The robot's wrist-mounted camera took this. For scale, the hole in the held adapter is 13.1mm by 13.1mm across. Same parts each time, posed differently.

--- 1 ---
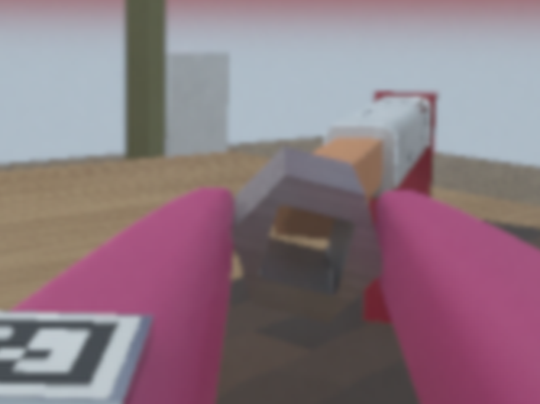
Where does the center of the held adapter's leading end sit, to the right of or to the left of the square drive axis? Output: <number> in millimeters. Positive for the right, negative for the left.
0.1
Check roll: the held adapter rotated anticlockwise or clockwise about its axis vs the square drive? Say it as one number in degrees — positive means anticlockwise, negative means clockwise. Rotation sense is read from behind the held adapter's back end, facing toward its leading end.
-13
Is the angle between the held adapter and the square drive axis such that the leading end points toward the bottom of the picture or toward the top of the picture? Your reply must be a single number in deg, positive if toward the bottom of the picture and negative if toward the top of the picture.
-3
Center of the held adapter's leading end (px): [301, 210]

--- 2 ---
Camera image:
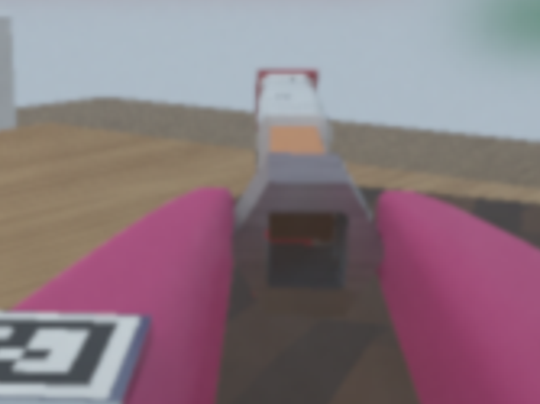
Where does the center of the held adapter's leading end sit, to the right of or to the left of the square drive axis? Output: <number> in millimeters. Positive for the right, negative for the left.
0.0
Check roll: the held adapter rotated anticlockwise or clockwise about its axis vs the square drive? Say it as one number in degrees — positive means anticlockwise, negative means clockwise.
0
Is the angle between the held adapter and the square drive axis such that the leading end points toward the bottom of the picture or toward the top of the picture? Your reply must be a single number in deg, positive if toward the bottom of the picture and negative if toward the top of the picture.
0
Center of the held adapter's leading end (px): [301, 210]

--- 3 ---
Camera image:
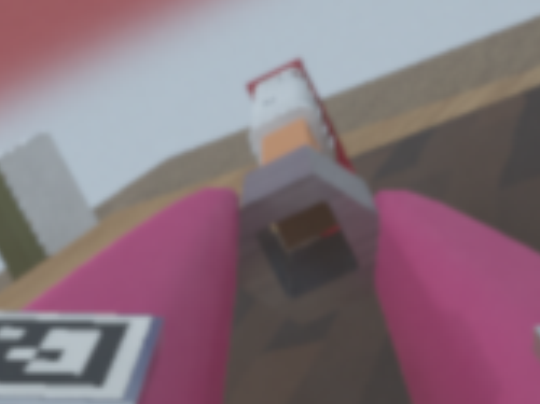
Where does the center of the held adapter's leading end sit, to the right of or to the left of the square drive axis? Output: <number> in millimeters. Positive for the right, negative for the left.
-0.1
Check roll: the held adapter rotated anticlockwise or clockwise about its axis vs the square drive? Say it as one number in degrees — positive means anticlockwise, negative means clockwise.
0
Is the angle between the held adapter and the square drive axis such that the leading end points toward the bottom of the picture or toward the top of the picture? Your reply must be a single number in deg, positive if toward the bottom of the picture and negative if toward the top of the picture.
0
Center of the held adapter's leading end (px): [301, 210]

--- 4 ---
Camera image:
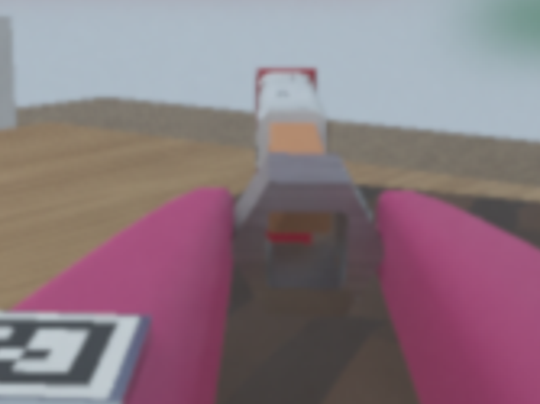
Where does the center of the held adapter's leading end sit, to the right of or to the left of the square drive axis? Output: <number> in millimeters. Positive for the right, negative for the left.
0.1
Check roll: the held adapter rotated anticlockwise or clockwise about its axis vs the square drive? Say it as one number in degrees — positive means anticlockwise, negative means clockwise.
0
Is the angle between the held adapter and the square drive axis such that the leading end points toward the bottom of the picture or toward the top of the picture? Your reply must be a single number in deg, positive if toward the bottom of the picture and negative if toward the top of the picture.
0
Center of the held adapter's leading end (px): [301, 210]
